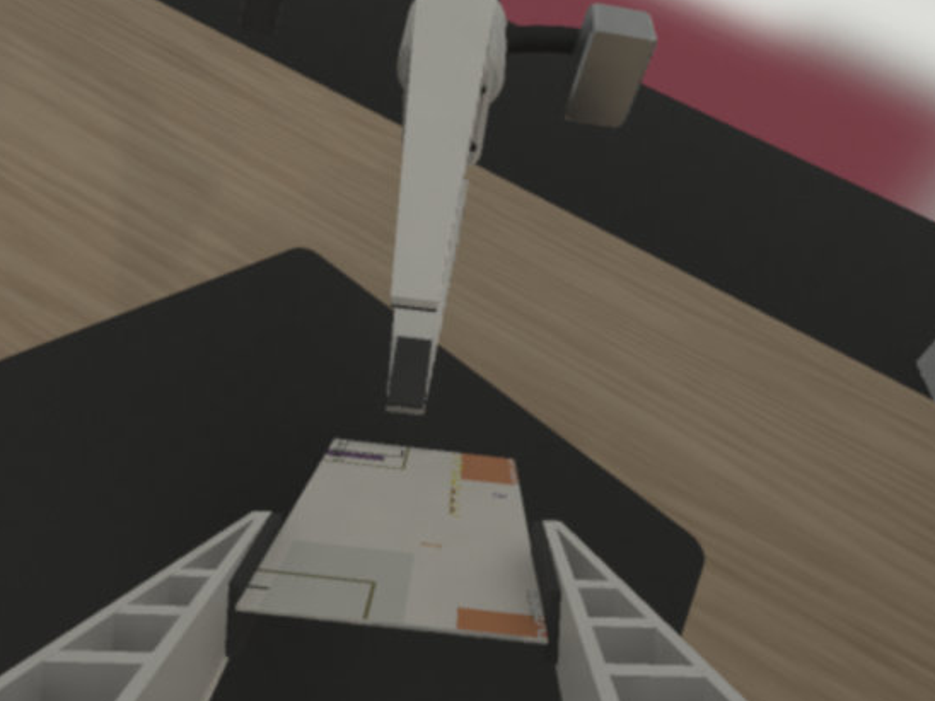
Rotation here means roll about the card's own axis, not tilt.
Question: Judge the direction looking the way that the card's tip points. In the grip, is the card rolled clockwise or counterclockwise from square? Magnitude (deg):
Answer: 4.1° clockwise
